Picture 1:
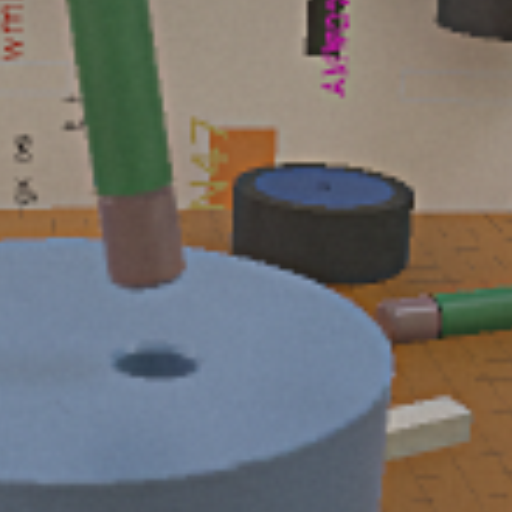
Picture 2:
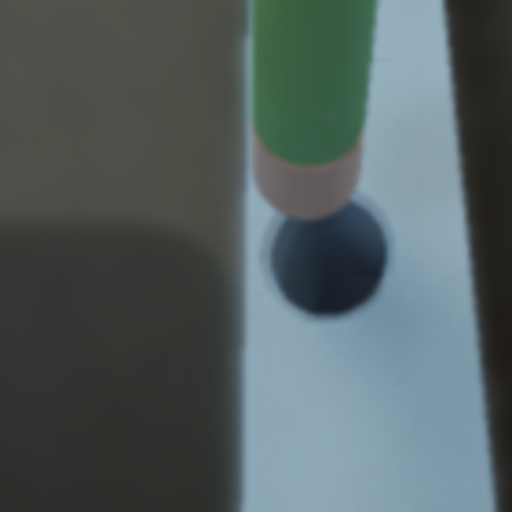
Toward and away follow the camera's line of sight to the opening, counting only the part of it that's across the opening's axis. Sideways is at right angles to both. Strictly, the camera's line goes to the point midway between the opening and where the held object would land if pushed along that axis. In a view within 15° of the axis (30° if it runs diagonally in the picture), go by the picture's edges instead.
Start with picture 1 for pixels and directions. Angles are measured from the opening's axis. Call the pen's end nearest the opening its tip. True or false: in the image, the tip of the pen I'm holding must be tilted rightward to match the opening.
False
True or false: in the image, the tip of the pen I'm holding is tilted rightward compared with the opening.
True
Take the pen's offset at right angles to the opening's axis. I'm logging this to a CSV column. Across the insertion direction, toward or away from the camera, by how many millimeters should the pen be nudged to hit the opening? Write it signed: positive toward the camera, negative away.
-3
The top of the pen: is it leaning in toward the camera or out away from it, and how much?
Out away from the camera, 3.4 degrees
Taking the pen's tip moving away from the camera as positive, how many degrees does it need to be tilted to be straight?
3.4°
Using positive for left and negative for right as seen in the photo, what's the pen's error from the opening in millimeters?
+1 mm
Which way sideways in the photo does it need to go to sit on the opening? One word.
right
